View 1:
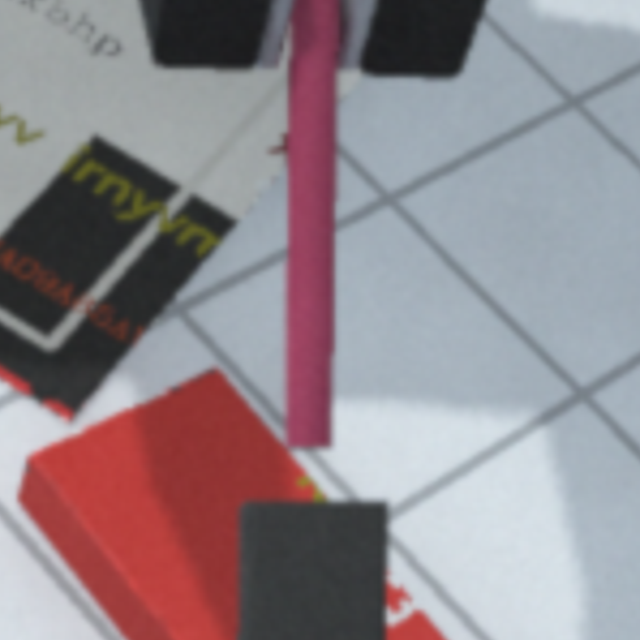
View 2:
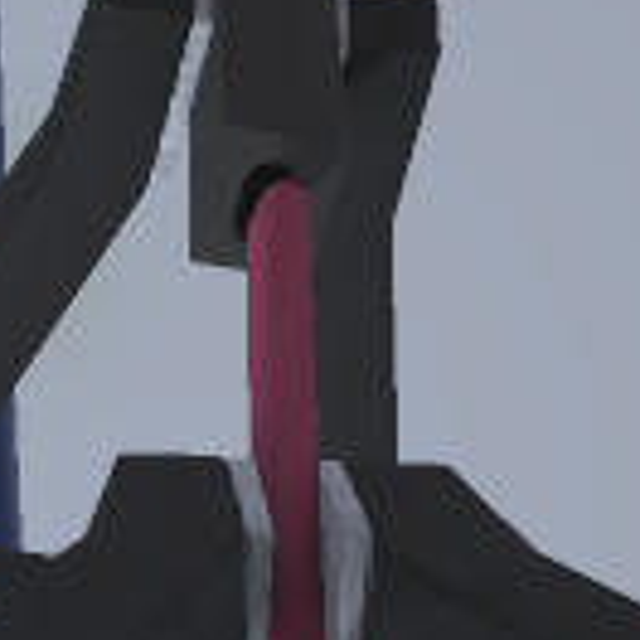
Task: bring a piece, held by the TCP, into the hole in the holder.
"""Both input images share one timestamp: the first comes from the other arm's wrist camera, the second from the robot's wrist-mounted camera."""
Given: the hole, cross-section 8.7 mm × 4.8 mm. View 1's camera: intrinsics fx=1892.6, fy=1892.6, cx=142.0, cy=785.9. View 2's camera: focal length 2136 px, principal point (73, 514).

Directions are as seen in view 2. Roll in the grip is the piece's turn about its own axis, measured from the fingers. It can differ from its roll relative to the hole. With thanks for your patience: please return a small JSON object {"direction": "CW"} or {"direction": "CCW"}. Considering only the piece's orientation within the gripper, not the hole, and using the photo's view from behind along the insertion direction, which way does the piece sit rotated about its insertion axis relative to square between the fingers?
{"direction": "CW"}
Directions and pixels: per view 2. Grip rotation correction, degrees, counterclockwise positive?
+13°
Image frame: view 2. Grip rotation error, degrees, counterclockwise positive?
-13°
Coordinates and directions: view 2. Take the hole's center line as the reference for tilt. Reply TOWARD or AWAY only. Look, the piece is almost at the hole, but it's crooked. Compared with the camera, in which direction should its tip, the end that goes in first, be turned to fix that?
AWAY
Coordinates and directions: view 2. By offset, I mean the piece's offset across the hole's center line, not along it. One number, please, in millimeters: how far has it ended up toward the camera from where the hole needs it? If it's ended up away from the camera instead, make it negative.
+2.3 mm
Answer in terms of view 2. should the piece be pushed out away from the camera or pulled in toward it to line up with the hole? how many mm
pushed out away from the camera, 2.3 mm
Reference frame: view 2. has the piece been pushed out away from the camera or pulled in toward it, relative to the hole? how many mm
pulled in toward the camera, 2.3 mm
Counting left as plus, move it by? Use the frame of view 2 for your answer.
0.7 mm
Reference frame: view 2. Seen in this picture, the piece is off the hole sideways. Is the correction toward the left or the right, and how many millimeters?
Toward the left, 0.7 mm
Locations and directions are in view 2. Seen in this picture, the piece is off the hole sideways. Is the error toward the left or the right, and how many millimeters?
Toward the right, 0.7 mm
